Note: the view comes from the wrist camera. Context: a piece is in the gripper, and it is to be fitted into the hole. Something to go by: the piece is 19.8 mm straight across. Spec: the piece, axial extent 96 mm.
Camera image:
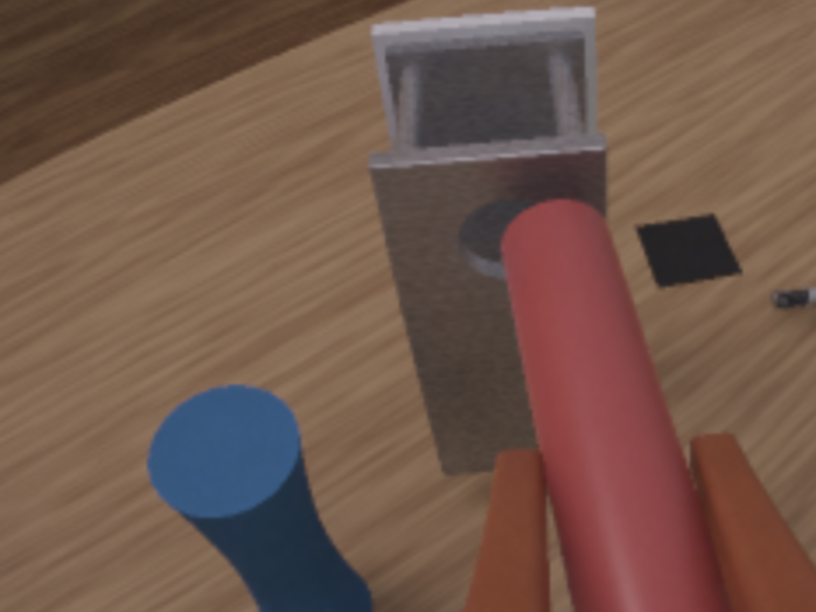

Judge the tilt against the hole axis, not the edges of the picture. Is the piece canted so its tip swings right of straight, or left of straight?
Left
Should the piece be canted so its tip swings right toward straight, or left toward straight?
Right
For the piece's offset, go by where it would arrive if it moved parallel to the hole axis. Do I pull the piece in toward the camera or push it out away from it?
Push it out away from the camera, 4.4 mm.
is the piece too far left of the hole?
no
